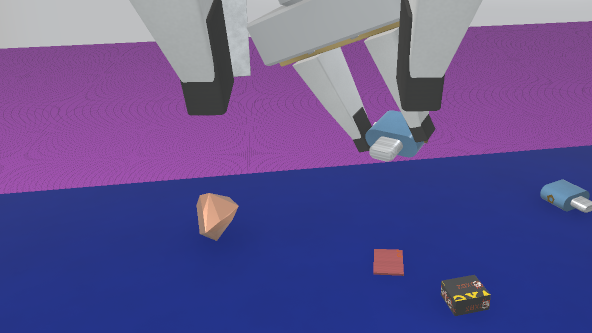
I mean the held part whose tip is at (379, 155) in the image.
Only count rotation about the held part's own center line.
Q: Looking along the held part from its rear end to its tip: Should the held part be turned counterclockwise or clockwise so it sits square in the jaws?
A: Clockwise
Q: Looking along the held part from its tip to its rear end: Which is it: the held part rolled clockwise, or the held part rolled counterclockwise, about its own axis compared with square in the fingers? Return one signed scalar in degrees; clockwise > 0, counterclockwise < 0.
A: +22
